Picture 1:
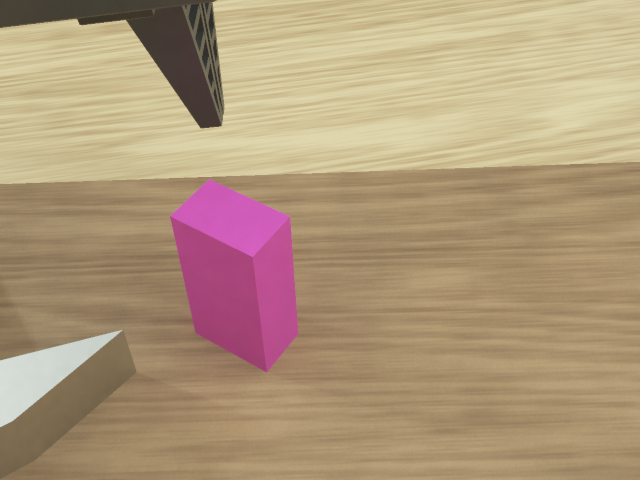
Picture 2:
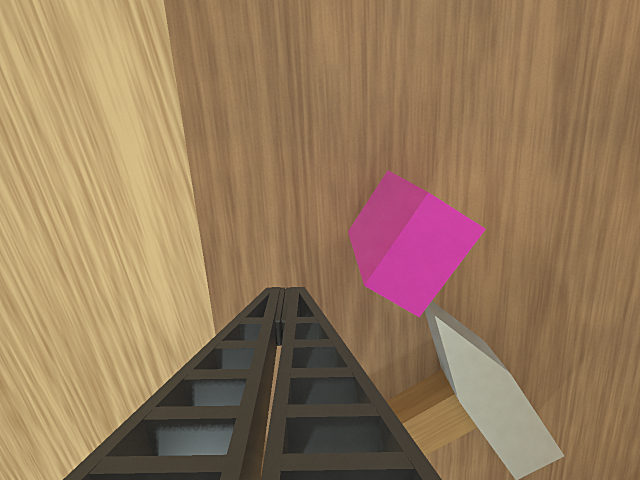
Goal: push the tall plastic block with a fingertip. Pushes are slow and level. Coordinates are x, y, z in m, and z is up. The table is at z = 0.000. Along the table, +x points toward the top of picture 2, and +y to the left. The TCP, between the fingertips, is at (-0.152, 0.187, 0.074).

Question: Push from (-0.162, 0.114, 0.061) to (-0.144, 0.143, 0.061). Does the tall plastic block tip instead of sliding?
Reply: Yes.
